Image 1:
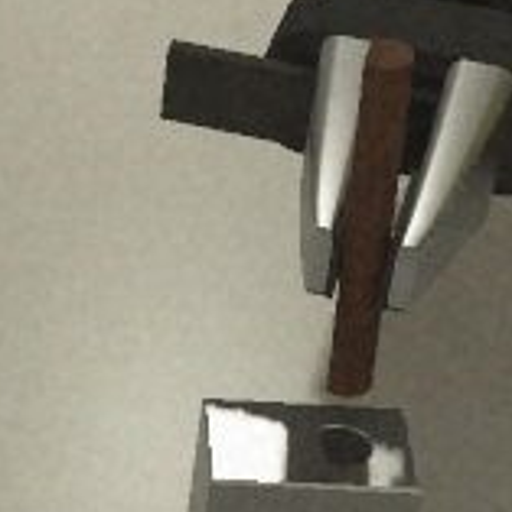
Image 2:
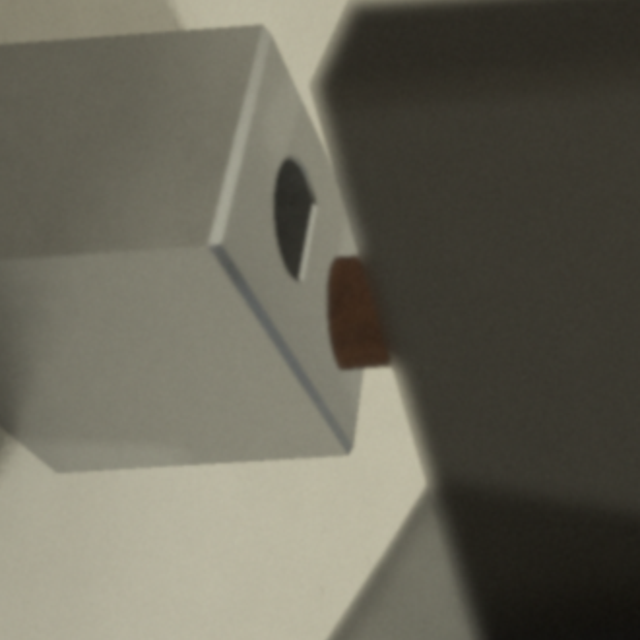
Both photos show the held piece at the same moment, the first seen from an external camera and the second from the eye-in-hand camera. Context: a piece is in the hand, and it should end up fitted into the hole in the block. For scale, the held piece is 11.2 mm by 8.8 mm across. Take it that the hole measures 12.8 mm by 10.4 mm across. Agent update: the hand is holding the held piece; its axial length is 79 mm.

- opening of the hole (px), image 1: (341, 444)
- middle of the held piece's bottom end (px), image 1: (345, 380)
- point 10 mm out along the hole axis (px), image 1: (348, 406)
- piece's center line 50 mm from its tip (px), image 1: (369, 183)
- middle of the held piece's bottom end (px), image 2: (341, 314)
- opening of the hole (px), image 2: (297, 218)
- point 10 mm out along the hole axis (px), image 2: (390, 212)
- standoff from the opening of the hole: 7 mm
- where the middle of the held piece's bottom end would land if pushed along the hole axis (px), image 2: (272, 318)
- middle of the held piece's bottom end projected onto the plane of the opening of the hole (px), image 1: (340, 406)

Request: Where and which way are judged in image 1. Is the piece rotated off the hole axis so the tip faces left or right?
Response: right

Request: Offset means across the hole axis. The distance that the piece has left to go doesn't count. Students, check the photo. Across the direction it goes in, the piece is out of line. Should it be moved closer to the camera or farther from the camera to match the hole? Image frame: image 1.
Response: Closer

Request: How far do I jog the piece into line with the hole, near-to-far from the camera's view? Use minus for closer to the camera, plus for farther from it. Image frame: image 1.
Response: -13 mm

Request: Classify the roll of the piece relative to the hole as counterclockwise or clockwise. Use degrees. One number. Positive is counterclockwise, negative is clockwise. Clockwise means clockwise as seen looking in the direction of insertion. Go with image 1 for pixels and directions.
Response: -16

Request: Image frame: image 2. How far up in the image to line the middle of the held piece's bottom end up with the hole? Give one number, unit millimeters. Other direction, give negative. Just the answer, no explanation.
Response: 10

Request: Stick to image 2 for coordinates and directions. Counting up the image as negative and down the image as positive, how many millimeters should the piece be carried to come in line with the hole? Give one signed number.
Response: -10 mm

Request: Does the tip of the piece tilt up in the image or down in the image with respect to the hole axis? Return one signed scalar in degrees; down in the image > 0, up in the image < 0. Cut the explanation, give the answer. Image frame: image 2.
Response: 0
